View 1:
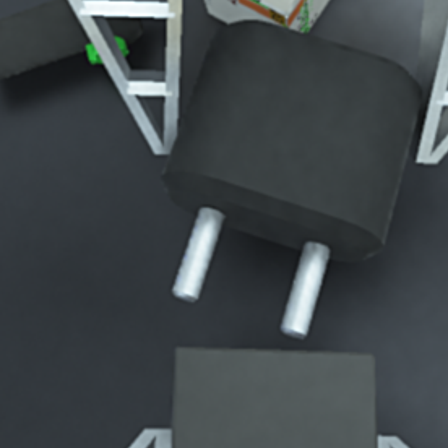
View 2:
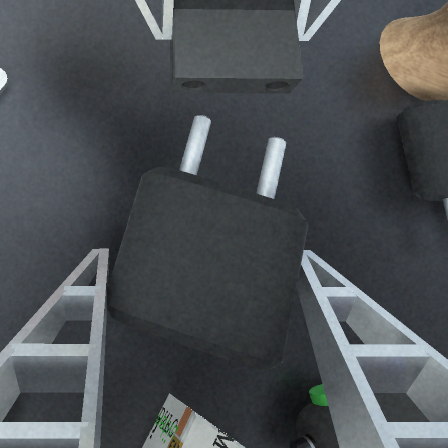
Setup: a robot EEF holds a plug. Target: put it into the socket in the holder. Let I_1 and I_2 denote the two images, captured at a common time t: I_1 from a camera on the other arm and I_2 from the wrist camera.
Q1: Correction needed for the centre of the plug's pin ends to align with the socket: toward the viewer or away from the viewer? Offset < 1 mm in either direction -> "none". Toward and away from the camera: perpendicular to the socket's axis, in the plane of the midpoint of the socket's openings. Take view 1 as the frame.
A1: toward
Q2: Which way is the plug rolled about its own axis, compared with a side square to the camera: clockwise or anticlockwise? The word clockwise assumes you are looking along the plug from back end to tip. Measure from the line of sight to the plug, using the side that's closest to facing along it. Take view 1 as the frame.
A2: anticlockwise
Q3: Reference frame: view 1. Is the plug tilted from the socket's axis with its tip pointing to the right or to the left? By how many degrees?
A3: left, 17°
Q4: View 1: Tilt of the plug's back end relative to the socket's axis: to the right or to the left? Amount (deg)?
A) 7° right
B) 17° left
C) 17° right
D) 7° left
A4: C
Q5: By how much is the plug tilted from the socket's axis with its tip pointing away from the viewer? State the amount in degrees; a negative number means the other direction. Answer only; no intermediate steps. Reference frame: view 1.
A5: -4
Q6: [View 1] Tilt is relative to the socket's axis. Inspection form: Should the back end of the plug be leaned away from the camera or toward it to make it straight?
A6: The back end should be leaned 4° toward the camera.
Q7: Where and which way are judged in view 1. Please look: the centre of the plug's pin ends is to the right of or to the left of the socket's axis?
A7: left
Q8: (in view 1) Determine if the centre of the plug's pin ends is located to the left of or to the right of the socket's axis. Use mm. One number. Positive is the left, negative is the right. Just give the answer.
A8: +5
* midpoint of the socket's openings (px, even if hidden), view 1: (269, 351)
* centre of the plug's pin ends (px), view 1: (237, 316)
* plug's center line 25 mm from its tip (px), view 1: (279, 181)
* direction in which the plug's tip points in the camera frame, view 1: [-0.32, 0.91, -0.27]
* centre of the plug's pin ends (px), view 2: (240, 128)
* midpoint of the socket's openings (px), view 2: (235, 86)
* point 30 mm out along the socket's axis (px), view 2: (244, 220)
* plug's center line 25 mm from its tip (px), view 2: (215, 226)
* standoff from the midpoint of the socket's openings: 6 mm
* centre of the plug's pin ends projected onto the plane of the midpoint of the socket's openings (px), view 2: (238, 105)
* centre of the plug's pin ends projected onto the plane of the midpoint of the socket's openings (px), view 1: (237, 354)
